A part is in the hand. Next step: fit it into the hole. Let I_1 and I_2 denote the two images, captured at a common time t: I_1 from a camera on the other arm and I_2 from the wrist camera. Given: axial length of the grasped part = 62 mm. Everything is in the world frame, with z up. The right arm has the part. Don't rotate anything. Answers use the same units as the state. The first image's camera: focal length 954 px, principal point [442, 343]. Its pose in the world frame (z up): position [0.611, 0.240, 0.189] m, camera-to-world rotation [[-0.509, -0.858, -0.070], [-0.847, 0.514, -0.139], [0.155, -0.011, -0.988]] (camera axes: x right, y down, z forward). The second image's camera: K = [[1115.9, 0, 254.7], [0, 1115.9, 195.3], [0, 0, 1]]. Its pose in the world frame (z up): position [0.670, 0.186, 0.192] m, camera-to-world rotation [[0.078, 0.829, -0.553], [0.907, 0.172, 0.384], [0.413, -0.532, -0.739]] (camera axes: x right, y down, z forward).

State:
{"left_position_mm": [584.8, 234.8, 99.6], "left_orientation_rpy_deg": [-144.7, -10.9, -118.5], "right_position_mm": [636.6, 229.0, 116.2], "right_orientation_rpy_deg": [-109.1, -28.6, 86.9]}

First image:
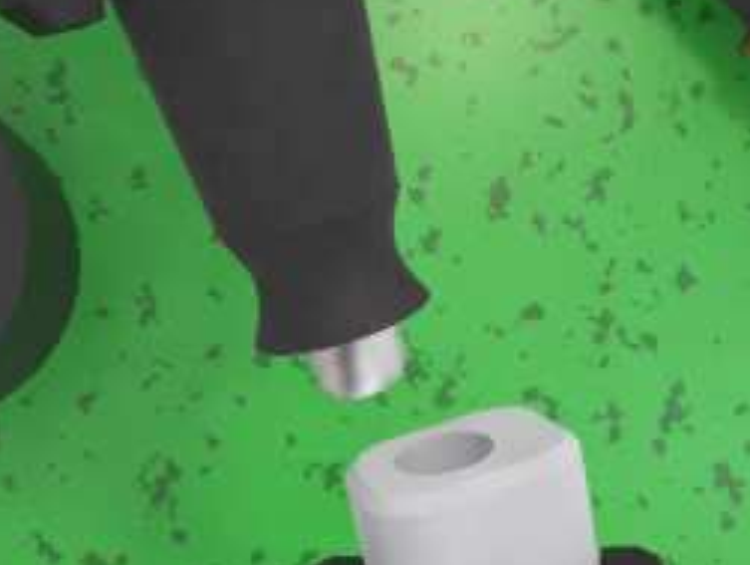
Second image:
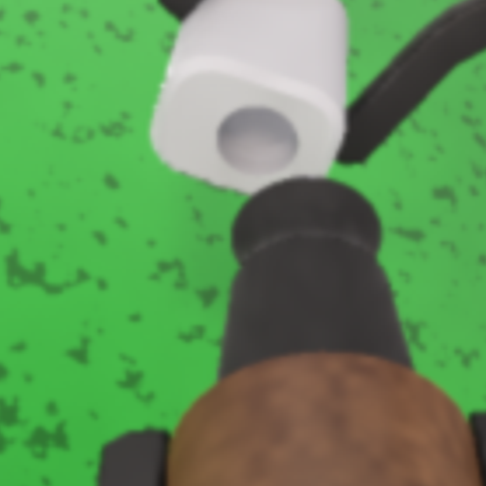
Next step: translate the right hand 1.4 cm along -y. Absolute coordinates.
[636.6, 215.0, 116.2]
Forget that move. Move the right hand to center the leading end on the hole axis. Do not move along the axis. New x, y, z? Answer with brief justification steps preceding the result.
Now at [636.6, 229.0, 116.2]
Move by [-1.5, -5.7, -0.9]
x: 636.6 - 1.5 = 635.1
y: 229.0 - 5.7 = 223.3
z: 116.2 - 0.9 = 115.3
Answer: [635.1, 223.3, 115.3]
